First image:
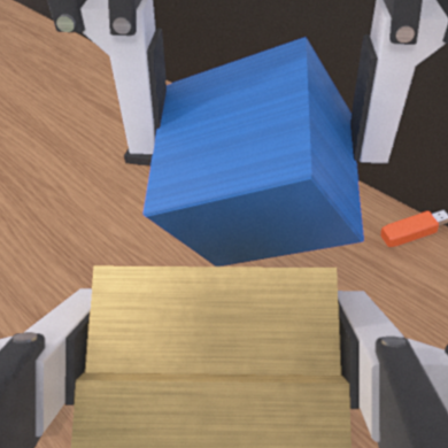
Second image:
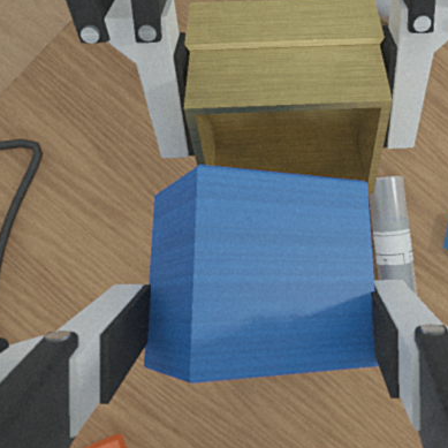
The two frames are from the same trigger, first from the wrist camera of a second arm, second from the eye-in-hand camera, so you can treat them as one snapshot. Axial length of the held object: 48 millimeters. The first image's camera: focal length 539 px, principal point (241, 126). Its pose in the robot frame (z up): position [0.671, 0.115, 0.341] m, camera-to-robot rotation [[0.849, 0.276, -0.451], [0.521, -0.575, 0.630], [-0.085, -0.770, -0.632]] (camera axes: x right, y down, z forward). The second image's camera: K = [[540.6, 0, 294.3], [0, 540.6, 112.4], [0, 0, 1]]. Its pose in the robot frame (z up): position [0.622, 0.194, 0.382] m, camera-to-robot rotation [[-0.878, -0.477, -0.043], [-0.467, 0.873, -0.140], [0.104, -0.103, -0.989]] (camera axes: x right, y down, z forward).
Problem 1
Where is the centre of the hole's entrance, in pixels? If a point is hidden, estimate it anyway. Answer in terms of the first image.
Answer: (220, 267)

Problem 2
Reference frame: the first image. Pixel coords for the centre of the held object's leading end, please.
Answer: (256, 230)

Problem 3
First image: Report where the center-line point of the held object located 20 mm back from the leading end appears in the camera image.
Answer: (257, 169)

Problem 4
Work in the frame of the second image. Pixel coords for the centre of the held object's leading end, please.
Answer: (257, 187)

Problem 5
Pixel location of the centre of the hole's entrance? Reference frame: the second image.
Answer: (289, 156)

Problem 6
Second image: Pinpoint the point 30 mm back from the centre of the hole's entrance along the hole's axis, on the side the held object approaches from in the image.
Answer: (294, 246)

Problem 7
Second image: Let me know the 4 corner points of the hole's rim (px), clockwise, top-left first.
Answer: (195, 114), (381, 107), (366, 189), (212, 196)

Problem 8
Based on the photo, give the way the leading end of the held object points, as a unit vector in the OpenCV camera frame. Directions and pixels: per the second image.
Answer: [-0.02, -0.94, 0.34]

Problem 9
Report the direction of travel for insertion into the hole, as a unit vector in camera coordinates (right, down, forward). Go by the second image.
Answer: [-0.05, -0.75, 0.66]

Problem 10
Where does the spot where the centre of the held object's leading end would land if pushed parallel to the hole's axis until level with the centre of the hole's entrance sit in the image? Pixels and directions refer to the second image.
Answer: (257, 159)

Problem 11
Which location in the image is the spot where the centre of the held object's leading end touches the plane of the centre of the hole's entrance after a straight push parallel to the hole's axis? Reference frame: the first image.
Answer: (256, 267)

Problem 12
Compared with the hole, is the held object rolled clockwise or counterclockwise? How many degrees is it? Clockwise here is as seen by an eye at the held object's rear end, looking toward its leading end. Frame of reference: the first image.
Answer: 28° clockwise

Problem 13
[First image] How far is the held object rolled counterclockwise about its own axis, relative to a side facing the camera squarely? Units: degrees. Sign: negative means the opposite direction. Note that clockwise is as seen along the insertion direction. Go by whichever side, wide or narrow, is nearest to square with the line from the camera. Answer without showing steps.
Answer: -28

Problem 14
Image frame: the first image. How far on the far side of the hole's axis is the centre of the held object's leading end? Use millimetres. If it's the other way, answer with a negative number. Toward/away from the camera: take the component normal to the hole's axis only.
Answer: 0.6

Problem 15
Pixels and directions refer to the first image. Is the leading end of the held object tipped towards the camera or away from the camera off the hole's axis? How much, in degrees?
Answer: 22° towards

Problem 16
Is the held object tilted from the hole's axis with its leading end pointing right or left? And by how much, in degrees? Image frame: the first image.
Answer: 2° left

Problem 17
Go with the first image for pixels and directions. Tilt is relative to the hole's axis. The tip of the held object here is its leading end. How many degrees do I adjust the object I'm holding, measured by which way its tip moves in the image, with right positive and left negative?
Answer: 2°

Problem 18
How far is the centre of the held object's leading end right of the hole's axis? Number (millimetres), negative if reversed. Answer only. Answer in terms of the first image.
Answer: 9.9

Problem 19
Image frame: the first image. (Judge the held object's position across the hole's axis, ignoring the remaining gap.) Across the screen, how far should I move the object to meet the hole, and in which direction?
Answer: 9.9 mm to the left

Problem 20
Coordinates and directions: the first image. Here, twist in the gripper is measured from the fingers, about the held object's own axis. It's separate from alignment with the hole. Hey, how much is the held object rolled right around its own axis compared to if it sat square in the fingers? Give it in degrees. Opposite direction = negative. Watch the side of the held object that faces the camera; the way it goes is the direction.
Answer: -28
